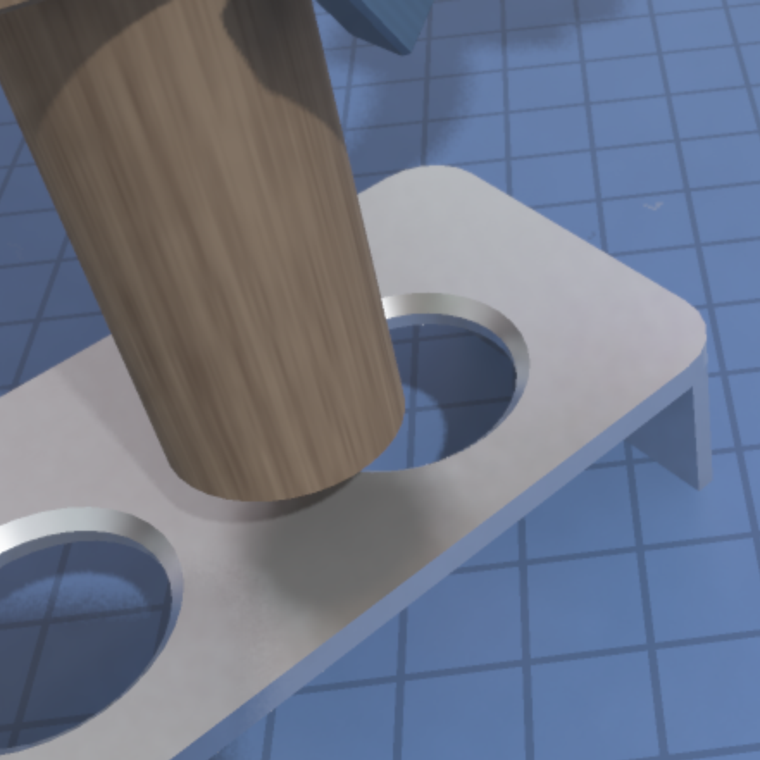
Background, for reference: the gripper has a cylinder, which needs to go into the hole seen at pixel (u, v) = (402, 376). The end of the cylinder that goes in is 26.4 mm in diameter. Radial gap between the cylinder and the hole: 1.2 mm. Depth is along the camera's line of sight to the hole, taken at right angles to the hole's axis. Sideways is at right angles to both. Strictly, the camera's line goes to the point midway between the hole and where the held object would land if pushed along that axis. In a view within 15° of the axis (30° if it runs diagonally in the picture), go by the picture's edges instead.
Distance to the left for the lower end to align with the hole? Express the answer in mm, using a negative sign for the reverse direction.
-14.4
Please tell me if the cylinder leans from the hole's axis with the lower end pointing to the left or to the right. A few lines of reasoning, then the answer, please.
Lower end at (286, 418)
30 mm back along its center line: (205, 176)
If it were straight, that would be at (184, 192)
The difference has a component of 24.7 px to the right
At about 11.21 px/mm, that's 24.7 / 11.21 = 2.2 mm
Its top leans asin(2.2 / 30) = 4° that way, so its lower end points to the left
=> Left
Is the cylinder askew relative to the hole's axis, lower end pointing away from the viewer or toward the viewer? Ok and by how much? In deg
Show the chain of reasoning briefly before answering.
Lower end at (286, 418)
30 mm back along its center line: (205, 176)
If it were straight, that would be at (184, 192)
The difference has a component of 11.3 px away from the viewer
At about 5.9 px/mm, that's 11.3 / 5.9 = 1.9 mm
Its top leans asin(1.9 / 30) = 4° that way, so its lower end points toward the viewer
=> 4° toward
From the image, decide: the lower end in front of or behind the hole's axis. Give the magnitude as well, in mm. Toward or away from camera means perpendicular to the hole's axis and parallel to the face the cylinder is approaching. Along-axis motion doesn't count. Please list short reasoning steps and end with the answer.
Lower end at (286, 418), hole at (402, 376)
Gap along the axis ≈ 10.3 mm
Pushed straight in, it lands at (313, 479)
Its miss has a component of 68.6 px toward the viewer
Scale that way ≈ 5.6 px/mm
Offset = 68.6 / 5.6 = 12.2 mm
=> 12.2 mm in front
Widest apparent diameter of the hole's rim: 229 px
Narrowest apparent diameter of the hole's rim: 150 px
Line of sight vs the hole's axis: 49°
